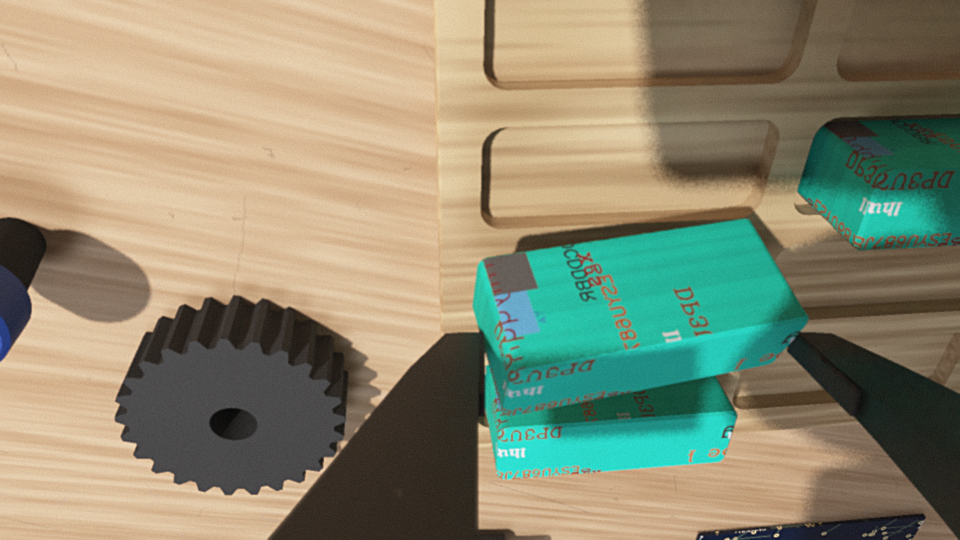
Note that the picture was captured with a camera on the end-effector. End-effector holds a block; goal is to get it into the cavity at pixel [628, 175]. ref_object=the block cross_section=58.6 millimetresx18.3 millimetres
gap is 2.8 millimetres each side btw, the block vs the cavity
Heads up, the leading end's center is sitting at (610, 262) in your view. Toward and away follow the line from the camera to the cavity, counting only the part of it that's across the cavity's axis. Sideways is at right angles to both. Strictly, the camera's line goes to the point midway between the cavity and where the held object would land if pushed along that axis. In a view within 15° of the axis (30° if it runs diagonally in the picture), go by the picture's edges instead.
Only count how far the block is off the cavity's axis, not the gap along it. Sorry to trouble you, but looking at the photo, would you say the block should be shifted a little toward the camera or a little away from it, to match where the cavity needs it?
toward
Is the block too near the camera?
No
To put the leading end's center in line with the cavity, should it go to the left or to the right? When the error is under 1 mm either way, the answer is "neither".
right
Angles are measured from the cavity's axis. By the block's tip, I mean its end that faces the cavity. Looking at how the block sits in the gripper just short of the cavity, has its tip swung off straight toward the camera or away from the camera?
Its tip has swung 21° toward the camera.
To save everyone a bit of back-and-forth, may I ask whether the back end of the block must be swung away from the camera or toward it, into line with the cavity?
Toward
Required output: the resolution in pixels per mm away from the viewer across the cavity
3.9
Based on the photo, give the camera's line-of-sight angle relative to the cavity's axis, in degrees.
32°
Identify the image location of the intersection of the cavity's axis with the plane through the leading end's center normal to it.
(649, 207)
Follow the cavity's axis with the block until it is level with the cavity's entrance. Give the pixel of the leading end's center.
(593, 227)
